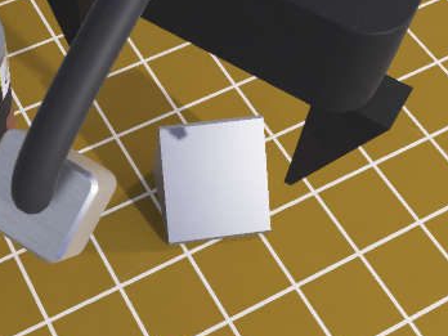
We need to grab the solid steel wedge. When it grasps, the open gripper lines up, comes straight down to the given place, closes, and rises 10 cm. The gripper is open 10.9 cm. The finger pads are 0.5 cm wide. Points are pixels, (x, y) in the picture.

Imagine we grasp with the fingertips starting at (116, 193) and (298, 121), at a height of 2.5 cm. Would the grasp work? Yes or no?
Yes
